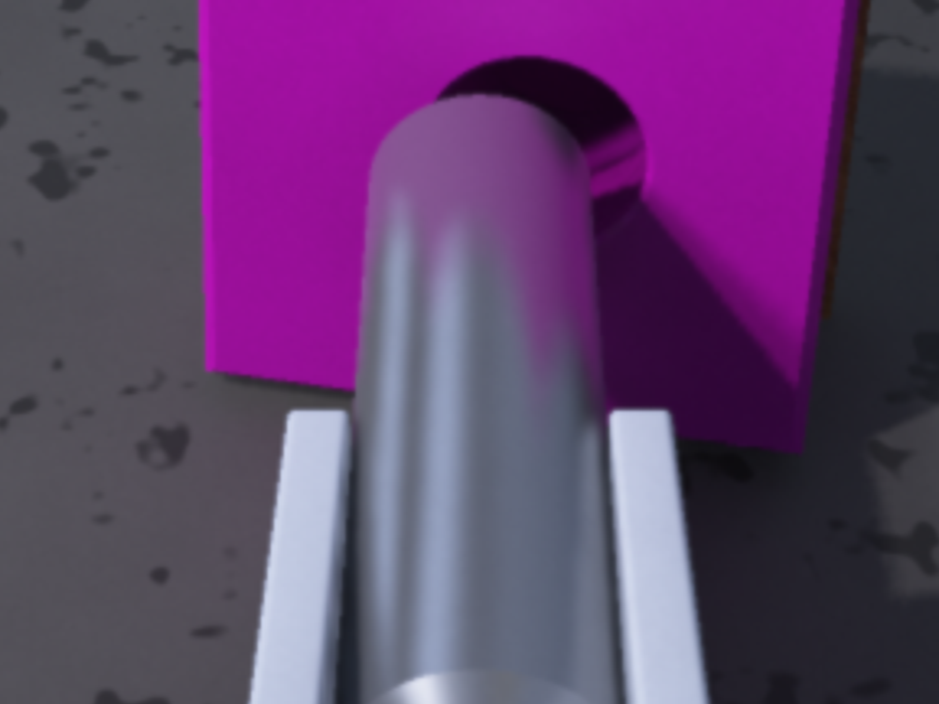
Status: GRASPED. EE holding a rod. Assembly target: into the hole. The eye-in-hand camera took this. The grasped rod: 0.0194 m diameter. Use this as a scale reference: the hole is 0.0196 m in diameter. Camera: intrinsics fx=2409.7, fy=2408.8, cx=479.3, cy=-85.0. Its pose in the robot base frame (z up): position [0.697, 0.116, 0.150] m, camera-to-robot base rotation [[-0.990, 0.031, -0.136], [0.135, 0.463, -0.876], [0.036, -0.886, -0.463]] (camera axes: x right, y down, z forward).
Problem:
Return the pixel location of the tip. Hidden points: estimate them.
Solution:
(479, 173)
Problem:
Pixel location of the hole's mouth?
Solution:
(536, 157)
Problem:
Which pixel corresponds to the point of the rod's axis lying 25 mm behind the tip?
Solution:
(479, 359)
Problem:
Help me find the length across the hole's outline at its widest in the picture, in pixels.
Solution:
221
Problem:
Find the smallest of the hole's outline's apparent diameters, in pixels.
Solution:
183
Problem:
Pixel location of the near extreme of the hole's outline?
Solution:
(564, 67)
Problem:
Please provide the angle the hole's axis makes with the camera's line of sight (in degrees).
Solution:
34
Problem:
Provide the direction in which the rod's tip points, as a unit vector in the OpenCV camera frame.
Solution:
[0.00, -0.49, 0.87]
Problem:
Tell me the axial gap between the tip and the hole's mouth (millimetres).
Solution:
2.8
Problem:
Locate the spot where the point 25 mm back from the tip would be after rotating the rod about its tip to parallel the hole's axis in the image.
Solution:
(425, 346)
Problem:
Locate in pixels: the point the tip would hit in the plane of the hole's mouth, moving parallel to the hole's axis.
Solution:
(485, 156)
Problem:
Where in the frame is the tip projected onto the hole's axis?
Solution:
(531, 174)
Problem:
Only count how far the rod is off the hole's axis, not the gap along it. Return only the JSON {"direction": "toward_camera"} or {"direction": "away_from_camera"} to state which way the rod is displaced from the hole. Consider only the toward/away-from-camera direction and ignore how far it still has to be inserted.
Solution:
{"direction": "away_from_camera"}
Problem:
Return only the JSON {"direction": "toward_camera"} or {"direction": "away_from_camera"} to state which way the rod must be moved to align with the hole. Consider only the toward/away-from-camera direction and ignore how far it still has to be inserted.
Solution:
{"direction": "toward_camera"}
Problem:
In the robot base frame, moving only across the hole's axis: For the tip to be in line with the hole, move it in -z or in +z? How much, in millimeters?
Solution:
0.6 mm +z
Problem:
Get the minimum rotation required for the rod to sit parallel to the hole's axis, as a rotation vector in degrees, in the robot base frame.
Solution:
[2, -1, -10]
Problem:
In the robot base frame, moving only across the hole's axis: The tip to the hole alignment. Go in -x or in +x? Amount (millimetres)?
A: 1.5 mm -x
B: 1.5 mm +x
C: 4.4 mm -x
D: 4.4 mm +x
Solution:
C
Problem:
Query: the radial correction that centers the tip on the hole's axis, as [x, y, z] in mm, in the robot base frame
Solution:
[-4.4, 1.4, 0.6]
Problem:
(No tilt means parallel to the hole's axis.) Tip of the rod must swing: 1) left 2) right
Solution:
2
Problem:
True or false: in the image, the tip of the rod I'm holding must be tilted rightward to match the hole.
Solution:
True
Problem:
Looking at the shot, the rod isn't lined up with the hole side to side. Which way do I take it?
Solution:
Right
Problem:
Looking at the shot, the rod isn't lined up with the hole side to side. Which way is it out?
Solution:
Left
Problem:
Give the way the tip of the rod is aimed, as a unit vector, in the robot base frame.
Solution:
[-0.13, -0.99, 0.03]
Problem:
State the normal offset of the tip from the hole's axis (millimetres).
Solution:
4.7
